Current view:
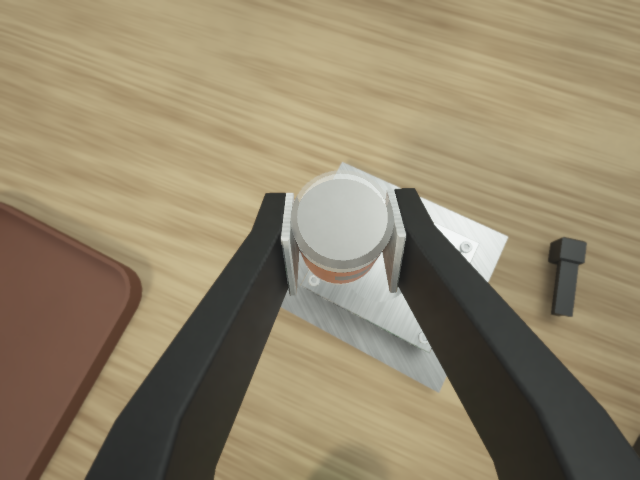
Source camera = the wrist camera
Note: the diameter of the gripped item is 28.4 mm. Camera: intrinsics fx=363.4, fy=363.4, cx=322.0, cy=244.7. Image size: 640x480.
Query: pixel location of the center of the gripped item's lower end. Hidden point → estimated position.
x=339, y=248
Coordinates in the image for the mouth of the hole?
x=378, y=268
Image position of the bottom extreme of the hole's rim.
x=379, y=301
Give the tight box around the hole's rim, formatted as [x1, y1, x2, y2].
[345, 236, 411, 301]
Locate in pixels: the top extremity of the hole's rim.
x=377, y=236
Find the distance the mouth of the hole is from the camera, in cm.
18.9 cm
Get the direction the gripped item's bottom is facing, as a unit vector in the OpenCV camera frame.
[0.03, 0.22, 0.98]
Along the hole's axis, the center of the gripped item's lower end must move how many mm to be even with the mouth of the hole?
Unclear from nearly end-on: probably 37 to 57 mm. A side view would help.
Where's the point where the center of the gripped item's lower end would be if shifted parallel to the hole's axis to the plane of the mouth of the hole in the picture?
x=341, y=268
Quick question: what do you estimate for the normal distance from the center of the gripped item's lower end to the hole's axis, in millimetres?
18.6
